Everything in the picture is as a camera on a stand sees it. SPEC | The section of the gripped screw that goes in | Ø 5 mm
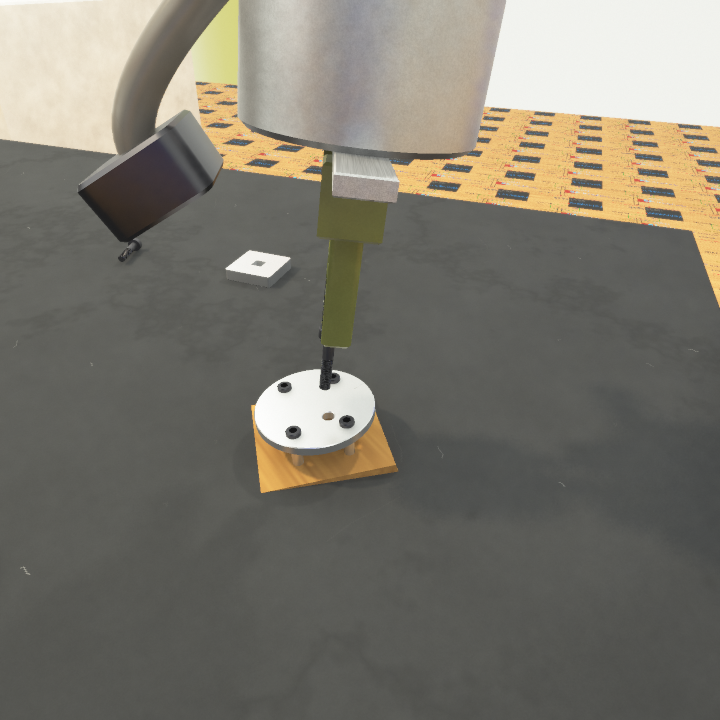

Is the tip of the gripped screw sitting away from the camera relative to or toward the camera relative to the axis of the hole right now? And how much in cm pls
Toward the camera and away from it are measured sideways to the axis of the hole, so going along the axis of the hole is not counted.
0.00 cm
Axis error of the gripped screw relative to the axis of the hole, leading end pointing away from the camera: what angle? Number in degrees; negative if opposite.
-5
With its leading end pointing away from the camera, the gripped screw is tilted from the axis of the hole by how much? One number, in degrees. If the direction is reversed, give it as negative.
-5
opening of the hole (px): [328, 415]
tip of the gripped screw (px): [324, 387]
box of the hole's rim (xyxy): [322, 411, 334, 420]
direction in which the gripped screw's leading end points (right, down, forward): [-0.12, 0.86, 0.49]
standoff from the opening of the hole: 1.63 cm
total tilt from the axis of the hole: 12°
